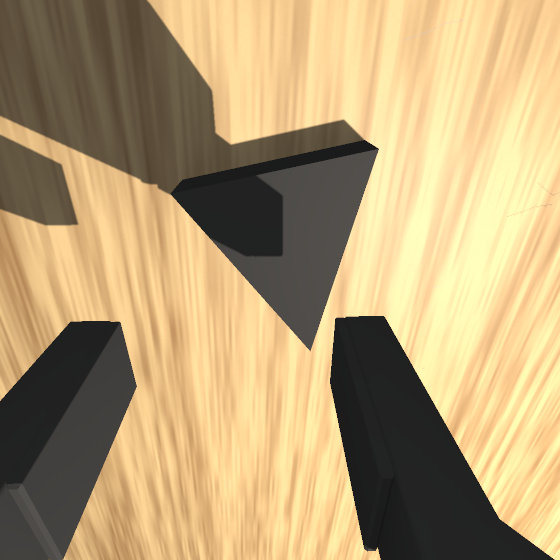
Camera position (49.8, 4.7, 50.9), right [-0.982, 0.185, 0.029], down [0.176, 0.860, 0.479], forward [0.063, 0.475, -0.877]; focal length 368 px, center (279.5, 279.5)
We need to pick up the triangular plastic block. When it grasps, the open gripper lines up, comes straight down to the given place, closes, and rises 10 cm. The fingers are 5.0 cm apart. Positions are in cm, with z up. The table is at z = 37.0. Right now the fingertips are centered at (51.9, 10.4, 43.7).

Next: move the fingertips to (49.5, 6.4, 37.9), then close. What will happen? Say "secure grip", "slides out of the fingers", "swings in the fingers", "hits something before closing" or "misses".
hits something before closing

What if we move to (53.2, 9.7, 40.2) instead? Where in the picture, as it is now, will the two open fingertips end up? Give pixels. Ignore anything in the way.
(117, 273) and (271, 271)

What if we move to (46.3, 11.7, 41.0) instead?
(341, 299) and (495, 296)
